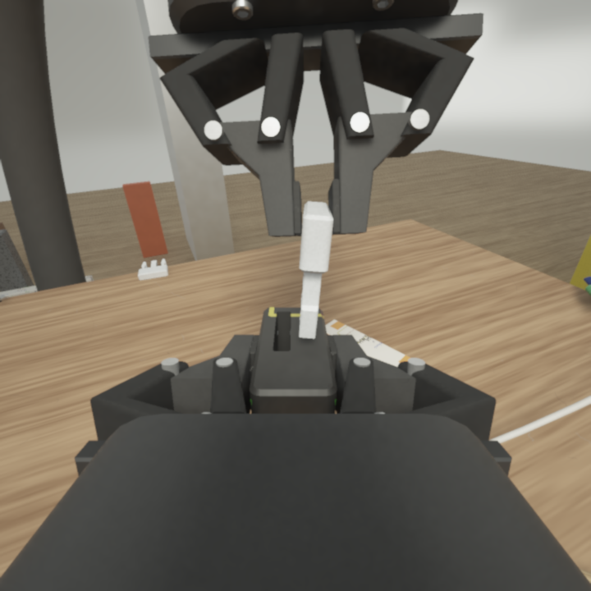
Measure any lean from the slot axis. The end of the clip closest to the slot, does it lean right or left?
It leans left.
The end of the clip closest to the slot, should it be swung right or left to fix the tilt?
It should be swung right.
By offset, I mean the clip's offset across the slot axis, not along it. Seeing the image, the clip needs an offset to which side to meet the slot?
The left
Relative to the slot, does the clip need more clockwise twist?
No.
